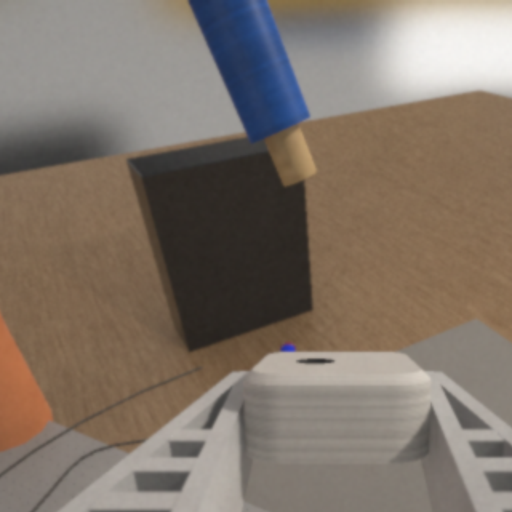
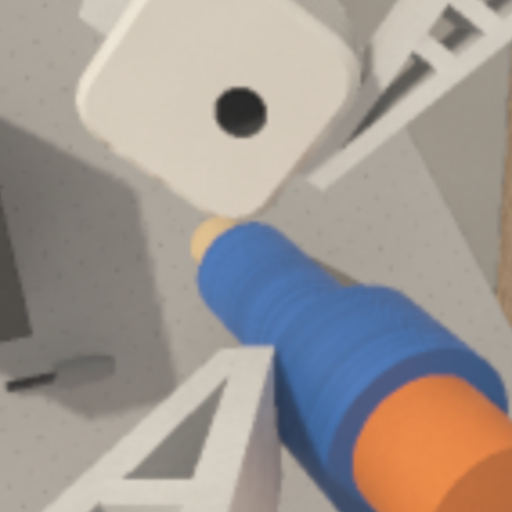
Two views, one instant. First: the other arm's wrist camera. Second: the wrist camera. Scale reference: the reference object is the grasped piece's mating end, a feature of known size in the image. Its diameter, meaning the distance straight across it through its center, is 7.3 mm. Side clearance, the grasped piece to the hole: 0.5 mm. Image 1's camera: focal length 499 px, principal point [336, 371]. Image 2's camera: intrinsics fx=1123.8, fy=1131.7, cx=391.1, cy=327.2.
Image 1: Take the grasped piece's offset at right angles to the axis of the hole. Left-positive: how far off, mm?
2.8 mm

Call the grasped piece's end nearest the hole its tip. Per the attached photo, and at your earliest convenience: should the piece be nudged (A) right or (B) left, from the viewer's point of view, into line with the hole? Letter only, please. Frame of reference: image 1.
A

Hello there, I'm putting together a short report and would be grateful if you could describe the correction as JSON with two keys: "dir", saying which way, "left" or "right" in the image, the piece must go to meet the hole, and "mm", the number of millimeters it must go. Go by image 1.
{"dir": "right", "mm": 2.8}

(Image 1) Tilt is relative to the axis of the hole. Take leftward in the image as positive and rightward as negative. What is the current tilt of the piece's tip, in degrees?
-22.8°

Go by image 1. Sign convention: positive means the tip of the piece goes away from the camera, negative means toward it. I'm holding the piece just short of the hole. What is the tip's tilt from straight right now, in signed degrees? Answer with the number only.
19.2

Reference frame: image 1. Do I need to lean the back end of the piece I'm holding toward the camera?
No.

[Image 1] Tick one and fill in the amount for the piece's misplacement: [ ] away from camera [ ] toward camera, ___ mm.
Away from camera, 2.5 mm

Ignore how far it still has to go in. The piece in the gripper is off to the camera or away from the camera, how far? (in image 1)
Away from the camera, 2.5 mm.
